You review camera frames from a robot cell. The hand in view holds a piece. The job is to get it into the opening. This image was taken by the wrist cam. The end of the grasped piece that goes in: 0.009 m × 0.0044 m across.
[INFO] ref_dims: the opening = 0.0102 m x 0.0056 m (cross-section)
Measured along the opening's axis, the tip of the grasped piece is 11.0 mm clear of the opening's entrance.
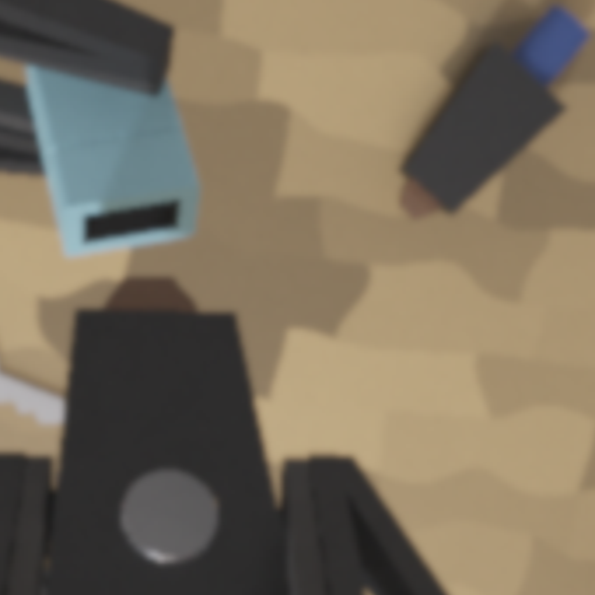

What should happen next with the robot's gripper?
Swing the piece's back end 10° to the right and 3° away from the viewer, pivoting on its tip. Turn it 4° anticlockwise, as seen from its back end. Move the piece 0.6 cm away from the viewer. Then guide it straight in.
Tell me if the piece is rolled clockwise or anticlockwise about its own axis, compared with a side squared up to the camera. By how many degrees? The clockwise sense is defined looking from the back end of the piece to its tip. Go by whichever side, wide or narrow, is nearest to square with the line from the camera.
Clockwise, 7°
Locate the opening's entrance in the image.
(131, 221)
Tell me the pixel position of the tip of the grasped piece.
(147, 282)
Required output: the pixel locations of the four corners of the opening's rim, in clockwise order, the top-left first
(84, 215), (179, 199), (176, 228), (84, 243)
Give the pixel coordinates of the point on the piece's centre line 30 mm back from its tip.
(160, 572)
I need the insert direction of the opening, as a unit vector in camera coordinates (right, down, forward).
[-0.24, -0.83, 0.50]
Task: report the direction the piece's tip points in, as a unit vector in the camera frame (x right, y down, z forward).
[-0.06, -0.84, 0.54]
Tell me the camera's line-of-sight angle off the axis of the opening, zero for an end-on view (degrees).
59°
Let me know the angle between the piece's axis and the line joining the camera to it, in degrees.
59°
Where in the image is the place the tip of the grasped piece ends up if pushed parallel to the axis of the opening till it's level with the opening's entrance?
(123, 191)
